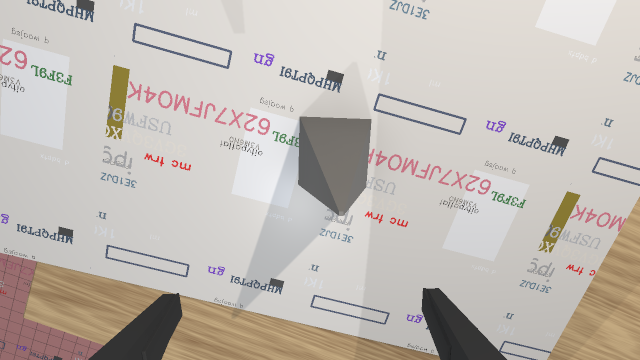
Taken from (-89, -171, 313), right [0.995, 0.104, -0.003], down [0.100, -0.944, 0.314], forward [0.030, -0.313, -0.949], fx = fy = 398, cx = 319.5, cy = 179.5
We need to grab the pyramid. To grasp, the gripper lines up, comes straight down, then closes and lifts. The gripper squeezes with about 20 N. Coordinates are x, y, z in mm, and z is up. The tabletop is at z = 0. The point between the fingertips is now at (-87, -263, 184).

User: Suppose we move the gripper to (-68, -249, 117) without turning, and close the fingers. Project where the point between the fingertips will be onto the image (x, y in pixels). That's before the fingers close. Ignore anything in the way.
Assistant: (344, 206)

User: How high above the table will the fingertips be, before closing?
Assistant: 117 mm

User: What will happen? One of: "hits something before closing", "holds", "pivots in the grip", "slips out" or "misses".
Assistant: holds

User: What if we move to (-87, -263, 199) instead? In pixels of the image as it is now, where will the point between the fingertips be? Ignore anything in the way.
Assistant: (299, 328)
